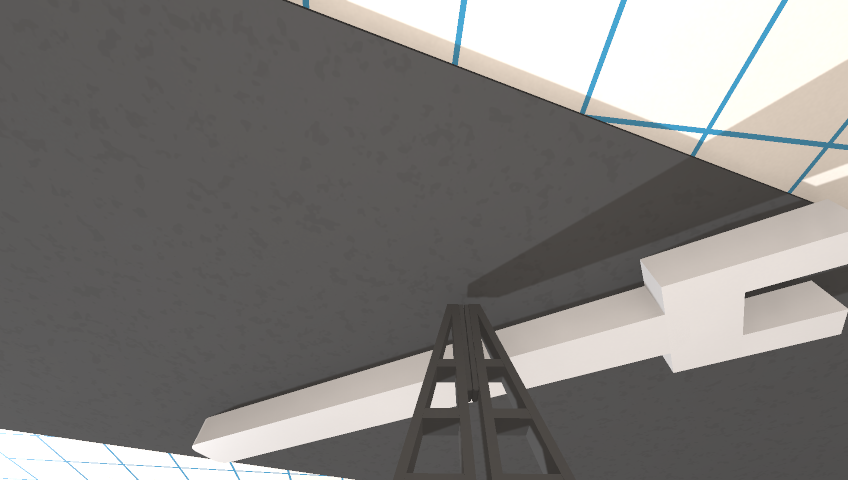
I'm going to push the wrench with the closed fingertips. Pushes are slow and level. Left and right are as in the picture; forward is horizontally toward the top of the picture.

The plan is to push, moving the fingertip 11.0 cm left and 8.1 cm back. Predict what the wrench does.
It slides along with almost no turn.

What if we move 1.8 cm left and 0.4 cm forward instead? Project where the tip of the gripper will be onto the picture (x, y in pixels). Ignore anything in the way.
(404, 301)

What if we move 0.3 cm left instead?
(451, 310)

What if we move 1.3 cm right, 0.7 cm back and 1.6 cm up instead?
(513, 371)

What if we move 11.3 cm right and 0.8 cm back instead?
(814, 330)
